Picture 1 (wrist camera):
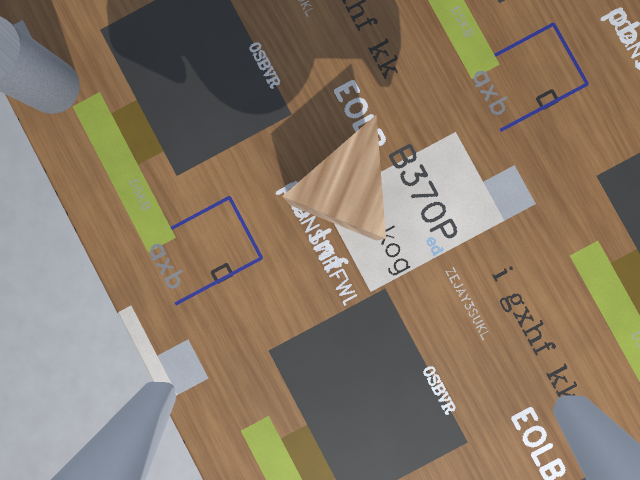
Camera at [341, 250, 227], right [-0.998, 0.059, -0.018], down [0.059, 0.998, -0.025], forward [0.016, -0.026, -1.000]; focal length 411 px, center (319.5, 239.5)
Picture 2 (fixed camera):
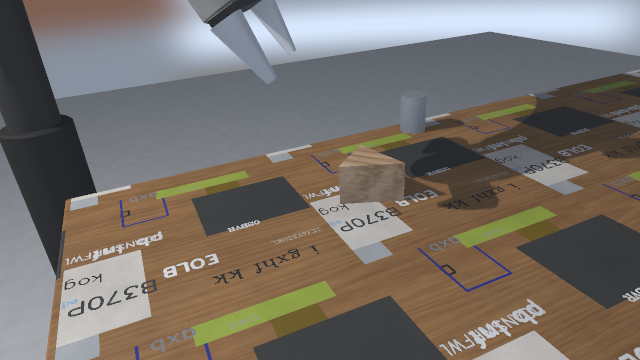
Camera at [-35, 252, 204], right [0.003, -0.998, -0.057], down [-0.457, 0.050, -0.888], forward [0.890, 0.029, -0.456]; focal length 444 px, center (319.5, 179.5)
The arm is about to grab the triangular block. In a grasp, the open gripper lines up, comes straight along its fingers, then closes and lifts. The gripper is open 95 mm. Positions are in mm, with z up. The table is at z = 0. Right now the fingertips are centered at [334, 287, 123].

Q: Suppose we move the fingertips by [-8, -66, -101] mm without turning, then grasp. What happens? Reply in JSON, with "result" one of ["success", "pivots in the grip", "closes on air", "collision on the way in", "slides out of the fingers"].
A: {"result": "success"}

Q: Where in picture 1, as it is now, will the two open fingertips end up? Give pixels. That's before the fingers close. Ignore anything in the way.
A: [257, 188] and [448, 192]
